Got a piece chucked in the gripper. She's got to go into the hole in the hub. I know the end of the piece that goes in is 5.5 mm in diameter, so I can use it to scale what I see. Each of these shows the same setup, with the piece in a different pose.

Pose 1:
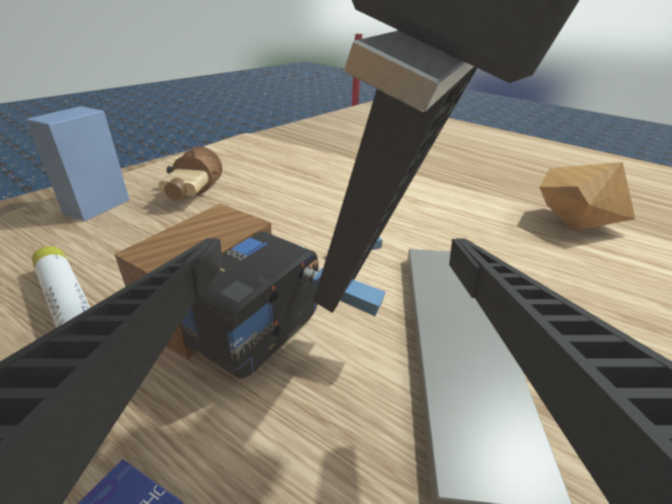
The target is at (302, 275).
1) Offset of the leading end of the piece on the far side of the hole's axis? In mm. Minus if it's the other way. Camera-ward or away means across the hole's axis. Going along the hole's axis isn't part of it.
-1.3

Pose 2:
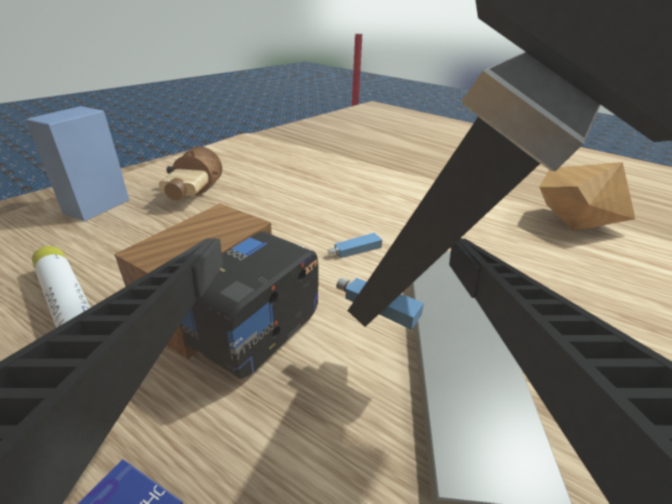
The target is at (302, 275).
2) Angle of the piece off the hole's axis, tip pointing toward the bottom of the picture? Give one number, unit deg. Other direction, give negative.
+0.2

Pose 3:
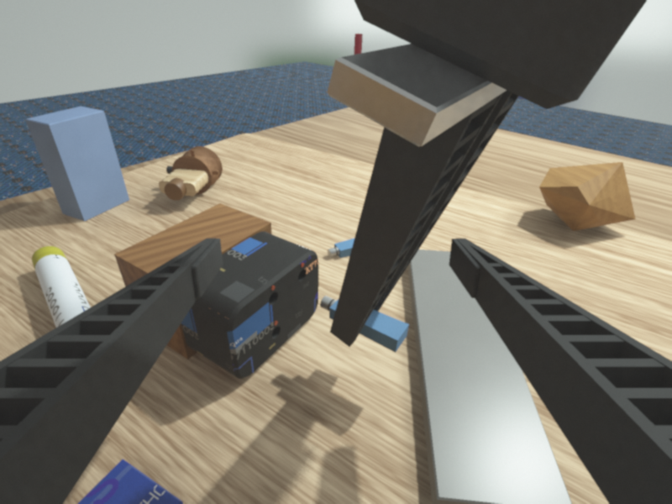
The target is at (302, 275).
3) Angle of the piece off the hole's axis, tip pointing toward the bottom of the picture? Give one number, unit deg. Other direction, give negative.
-0.3
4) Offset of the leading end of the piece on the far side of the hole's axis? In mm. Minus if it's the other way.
-4.5

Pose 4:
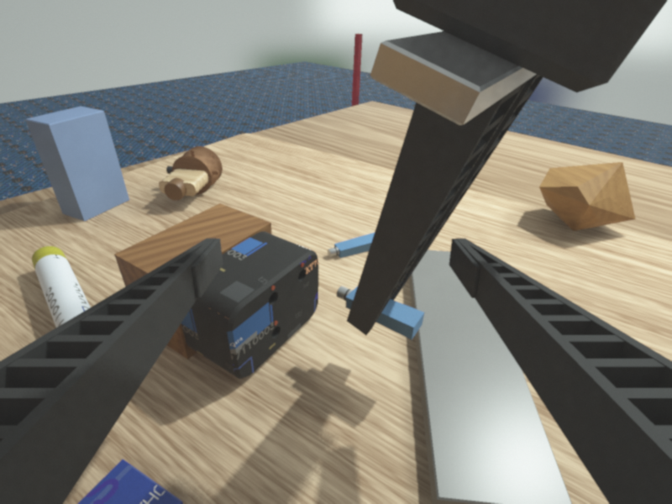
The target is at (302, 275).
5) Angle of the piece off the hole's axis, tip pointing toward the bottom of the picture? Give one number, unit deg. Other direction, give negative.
0.0
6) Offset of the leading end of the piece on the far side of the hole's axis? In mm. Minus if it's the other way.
0.0
